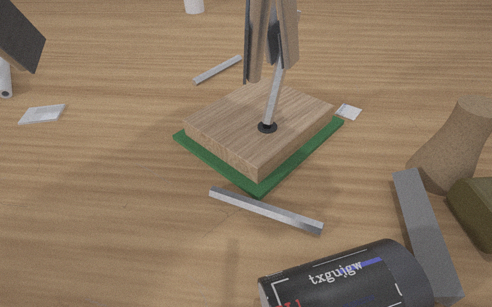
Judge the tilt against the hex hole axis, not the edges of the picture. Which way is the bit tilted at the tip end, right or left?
Left

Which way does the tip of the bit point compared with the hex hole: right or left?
Left

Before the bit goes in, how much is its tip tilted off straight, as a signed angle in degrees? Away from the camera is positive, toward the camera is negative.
-14°
